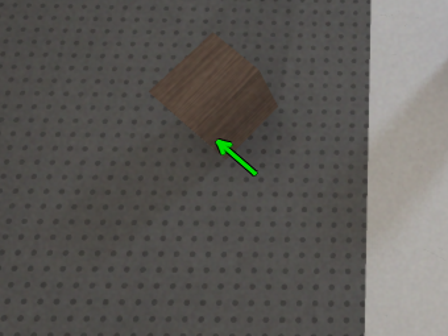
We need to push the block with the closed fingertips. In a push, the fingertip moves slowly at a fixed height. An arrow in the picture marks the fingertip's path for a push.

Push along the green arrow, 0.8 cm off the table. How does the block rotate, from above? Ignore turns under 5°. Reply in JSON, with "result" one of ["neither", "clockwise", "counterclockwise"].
{"result": "clockwise"}
